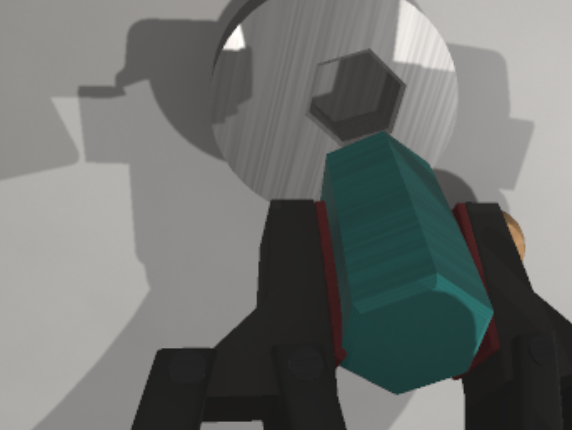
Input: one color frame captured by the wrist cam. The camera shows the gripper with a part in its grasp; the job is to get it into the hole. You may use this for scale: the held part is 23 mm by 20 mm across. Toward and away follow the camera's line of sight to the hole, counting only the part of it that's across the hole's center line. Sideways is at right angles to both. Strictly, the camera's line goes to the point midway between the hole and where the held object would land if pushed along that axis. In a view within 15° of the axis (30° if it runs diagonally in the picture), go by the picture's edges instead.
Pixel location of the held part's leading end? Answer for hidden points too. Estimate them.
(372, 182)
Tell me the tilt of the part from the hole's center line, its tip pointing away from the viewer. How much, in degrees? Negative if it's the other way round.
-1
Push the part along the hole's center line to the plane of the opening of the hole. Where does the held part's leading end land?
(346, 121)
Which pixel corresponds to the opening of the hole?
(355, 99)
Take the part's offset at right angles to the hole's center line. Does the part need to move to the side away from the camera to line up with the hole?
No
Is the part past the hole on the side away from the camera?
Yes
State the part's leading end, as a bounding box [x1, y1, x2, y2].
[325, 137, 419, 223]
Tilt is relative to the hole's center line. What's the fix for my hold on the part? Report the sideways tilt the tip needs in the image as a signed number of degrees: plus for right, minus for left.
-3°
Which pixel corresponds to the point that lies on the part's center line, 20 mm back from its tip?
(390, 242)
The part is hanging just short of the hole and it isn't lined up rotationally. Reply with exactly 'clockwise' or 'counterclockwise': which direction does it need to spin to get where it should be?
clockwise
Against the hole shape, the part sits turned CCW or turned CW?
CCW
